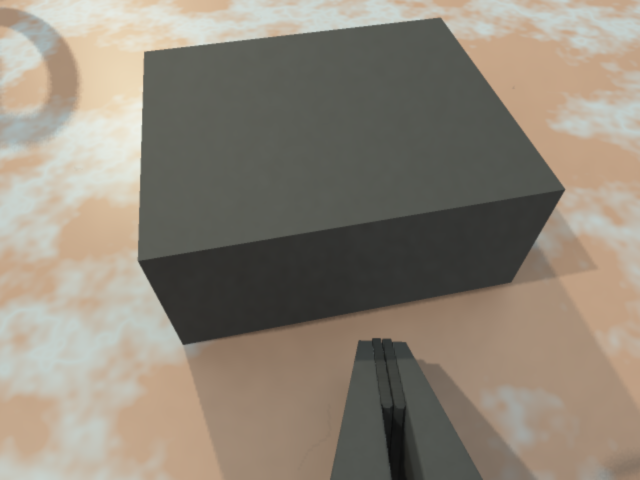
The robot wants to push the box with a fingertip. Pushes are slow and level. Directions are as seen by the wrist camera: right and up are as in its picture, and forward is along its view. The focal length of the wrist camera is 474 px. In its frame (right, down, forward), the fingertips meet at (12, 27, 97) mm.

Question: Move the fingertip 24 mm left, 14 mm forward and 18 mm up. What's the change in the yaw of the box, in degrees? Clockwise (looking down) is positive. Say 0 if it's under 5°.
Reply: 15
